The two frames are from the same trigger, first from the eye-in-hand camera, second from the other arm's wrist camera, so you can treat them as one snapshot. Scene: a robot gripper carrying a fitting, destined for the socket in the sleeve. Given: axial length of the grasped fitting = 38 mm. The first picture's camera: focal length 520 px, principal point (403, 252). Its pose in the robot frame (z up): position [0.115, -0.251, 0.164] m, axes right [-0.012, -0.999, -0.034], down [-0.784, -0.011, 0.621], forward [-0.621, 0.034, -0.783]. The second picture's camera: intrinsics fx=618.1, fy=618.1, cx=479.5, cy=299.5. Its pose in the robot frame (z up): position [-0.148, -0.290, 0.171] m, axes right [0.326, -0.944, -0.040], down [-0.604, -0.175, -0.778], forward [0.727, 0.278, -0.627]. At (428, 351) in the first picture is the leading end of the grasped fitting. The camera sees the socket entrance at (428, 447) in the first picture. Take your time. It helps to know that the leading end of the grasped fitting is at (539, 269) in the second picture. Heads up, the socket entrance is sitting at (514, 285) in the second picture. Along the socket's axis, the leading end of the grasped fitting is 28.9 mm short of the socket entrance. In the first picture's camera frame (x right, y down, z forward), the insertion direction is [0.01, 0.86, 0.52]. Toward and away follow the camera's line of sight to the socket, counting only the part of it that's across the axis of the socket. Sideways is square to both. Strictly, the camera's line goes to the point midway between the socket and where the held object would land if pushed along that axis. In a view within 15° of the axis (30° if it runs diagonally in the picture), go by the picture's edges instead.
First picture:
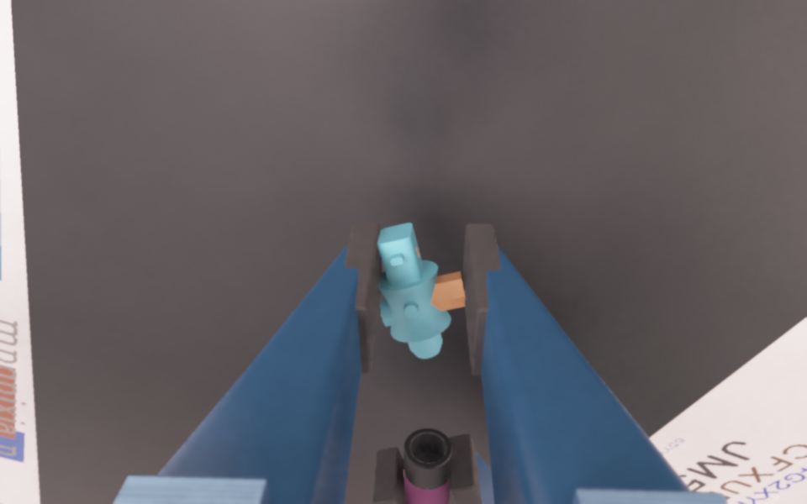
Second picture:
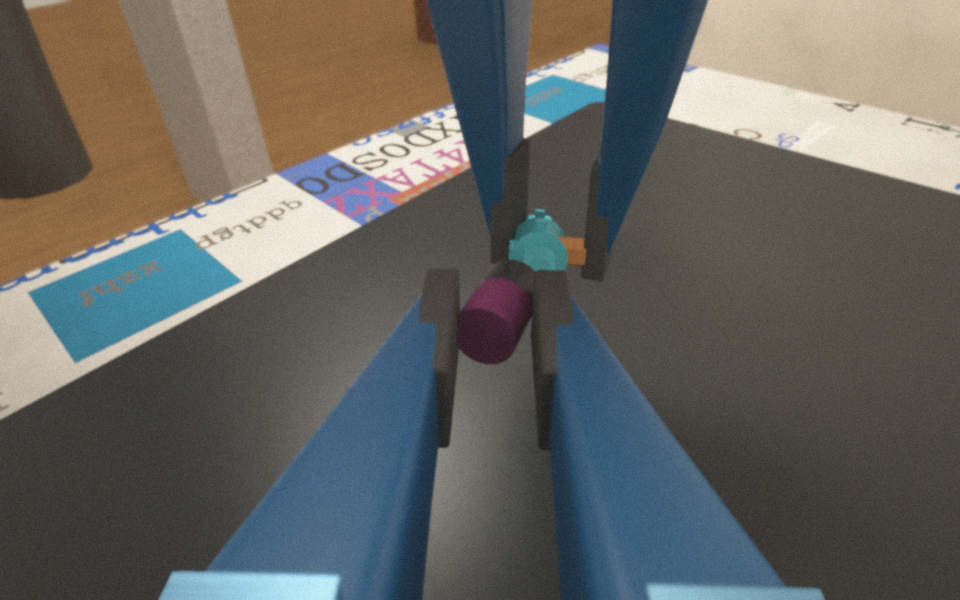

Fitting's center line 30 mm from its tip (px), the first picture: (402, 260)
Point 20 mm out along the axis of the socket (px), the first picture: (429, 400)
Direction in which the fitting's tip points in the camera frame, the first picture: [0.25, 0.90, 0.35]
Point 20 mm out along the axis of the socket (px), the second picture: (534, 250)
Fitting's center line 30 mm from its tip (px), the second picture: (538, 239)
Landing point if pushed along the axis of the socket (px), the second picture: (511, 320)
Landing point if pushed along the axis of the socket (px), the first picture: (426, 419)

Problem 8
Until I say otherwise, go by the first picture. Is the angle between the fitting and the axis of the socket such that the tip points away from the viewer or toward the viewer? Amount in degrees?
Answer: Toward, 9°

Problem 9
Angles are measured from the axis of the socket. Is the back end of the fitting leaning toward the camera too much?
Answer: No

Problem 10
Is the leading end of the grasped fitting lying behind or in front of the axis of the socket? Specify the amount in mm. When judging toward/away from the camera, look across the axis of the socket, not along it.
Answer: Behind, 11 mm

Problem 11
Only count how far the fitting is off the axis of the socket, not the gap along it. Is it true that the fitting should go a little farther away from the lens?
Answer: No

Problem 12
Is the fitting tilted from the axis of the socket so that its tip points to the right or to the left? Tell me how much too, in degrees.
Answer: Right, 15°

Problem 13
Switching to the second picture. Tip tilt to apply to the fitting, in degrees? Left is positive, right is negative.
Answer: +10°

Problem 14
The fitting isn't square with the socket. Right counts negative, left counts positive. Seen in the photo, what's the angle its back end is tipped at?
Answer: 10°
